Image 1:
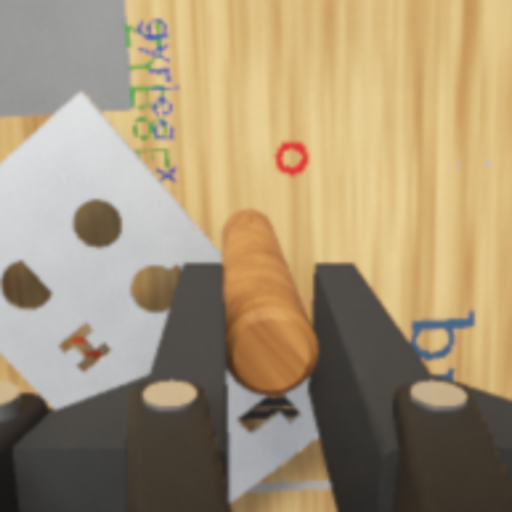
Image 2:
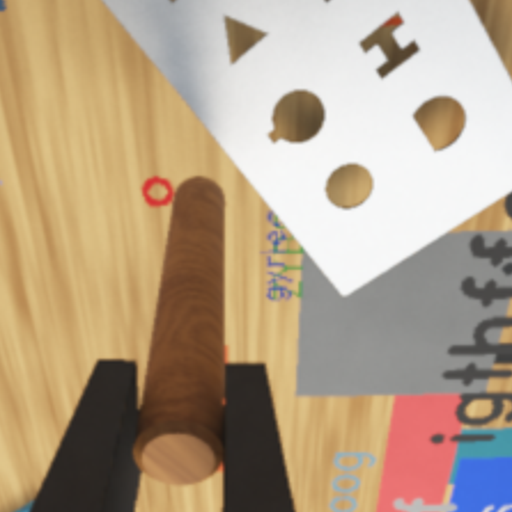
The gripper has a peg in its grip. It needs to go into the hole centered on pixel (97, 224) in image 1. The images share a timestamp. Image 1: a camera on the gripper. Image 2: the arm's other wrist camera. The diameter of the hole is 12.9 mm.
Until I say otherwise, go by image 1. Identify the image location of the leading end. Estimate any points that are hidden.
(247, 233)
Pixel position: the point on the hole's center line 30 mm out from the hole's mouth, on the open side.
(77, 246)
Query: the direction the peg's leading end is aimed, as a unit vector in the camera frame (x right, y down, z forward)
[0.01, -0.27, 0.96]
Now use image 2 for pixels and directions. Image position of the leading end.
(199, 199)
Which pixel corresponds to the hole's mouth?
(349, 186)
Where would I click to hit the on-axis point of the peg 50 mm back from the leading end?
(190, 307)
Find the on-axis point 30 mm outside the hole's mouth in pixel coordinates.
(367, 239)
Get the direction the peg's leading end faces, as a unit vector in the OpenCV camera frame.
[0.01, -0.61, 0.79]
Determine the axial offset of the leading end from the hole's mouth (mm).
11.2 mm
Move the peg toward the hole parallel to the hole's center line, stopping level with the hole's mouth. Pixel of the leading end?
(201, 181)
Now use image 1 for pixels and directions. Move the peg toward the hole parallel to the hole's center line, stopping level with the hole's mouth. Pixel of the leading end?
(245, 226)
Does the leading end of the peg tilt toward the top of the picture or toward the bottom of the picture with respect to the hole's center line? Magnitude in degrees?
0°
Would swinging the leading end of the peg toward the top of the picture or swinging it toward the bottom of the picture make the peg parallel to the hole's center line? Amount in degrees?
0°
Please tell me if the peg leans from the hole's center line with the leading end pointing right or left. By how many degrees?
0°
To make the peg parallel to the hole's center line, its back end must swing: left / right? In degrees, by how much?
0°
